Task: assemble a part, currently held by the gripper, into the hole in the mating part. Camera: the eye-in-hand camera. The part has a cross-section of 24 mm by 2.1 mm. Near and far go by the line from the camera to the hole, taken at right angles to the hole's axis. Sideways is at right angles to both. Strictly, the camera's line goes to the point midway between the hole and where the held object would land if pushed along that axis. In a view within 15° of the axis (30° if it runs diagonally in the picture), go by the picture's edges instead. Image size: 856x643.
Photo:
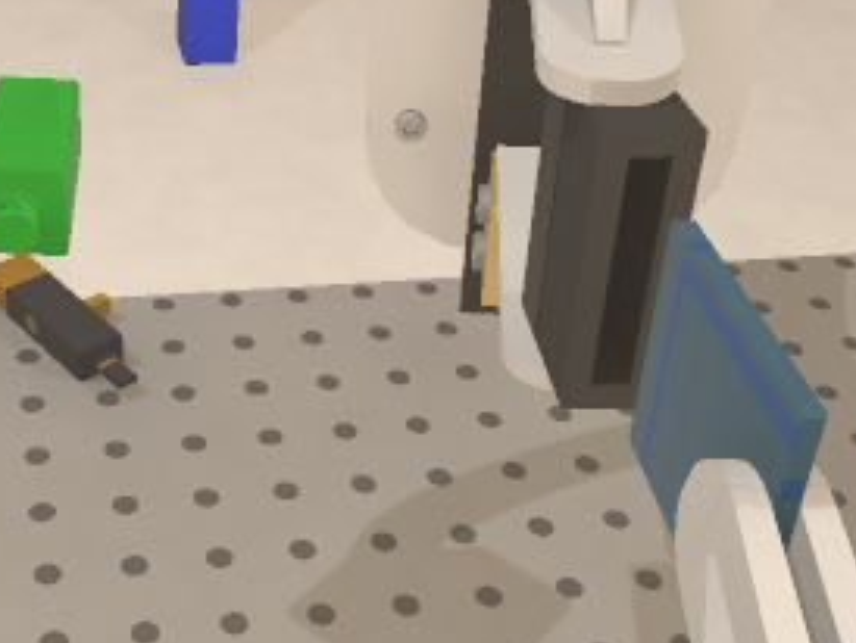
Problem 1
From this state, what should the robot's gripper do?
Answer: It's lined up and straight, so guide it straight in.

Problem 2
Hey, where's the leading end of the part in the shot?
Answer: [659, 334]

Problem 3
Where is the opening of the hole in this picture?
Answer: [629, 278]

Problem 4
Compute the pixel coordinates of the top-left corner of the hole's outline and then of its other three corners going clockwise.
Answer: [628, 157], [672, 156], [629, 385], [589, 386]

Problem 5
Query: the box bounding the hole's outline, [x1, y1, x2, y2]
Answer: [589, 156, 672, 386]

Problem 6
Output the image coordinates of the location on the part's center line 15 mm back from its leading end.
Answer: [707, 422]

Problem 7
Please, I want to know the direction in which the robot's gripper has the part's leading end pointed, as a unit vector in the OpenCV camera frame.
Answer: [-0.01, -0.58, 0.81]

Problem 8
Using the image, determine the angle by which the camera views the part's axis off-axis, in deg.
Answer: 35

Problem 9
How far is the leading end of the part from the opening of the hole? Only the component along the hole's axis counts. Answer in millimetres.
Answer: 11.6 mm

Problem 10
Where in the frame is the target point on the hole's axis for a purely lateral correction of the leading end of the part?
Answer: [659, 334]

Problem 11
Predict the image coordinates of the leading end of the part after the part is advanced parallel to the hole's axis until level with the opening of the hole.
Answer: [629, 278]
